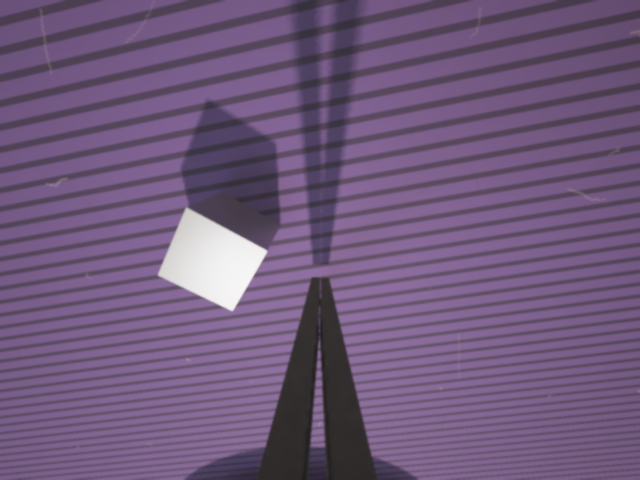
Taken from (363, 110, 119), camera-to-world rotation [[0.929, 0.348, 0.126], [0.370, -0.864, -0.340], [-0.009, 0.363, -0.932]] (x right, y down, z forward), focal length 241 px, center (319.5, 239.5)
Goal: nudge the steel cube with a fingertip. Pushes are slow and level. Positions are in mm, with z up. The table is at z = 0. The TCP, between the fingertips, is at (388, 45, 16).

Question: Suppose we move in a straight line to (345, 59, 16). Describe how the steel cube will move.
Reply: It slides, and turns counterclockwise by about 30° (seen from above).

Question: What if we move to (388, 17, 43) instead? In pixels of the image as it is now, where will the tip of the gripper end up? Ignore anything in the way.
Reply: (295, 381)

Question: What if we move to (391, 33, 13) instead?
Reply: (318, 311)
